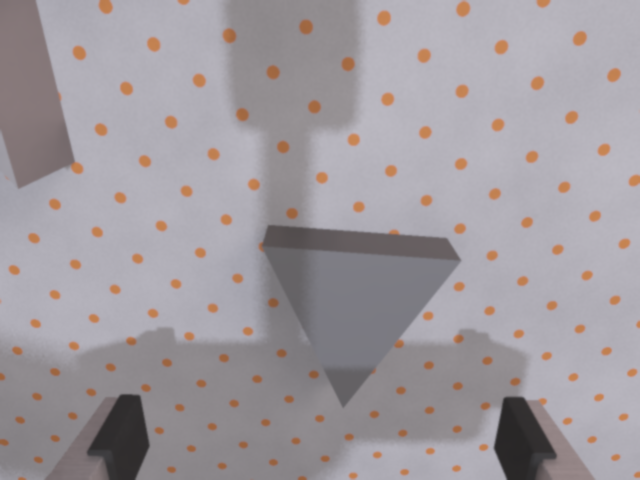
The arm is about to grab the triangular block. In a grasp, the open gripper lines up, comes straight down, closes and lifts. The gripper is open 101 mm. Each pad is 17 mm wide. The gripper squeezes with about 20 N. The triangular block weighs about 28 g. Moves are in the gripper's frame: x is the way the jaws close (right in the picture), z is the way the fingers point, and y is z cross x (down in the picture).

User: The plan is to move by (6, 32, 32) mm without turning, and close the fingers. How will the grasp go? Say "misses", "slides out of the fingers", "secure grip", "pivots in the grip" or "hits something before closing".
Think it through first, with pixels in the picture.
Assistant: Open fingertips: (202, 422) and (470, 424)
Their height above the table: 9 mm
Way in: clear.
Between the pads: nothing. They close 7 mm to the side of it.
Answer: misses
